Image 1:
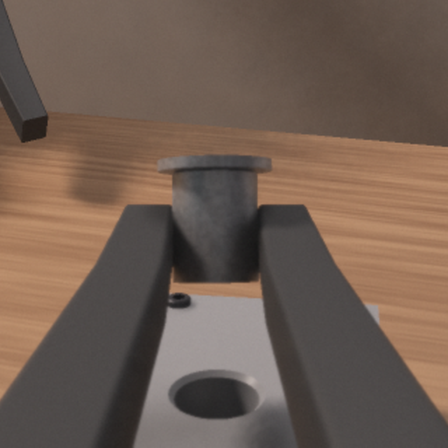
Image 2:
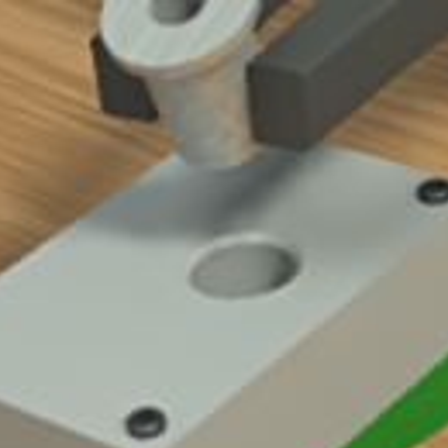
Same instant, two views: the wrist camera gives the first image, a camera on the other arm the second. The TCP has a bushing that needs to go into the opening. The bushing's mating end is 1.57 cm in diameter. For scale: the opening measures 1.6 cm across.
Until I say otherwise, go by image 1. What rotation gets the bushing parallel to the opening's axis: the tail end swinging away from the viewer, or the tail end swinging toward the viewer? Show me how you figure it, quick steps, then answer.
If it were straight, the bushing would be seen about 67° from end-on
It's seen about 88° from end-on
Its tail end leans 88 - 67 = 21° away from the viewer, so its leading end points toward the viewer
Answer: toward
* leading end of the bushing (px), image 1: (216,281)
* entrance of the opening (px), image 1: (216,393)
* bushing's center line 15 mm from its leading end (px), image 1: (215,198)
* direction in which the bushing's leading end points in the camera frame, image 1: [0.01, 0.99, -0.15]
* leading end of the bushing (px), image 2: (225,124)
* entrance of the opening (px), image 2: (242,265)
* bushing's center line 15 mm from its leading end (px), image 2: (194,43)
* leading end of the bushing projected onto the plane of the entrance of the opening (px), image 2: (243,265)
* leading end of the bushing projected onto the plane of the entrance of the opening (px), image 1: (216,392)
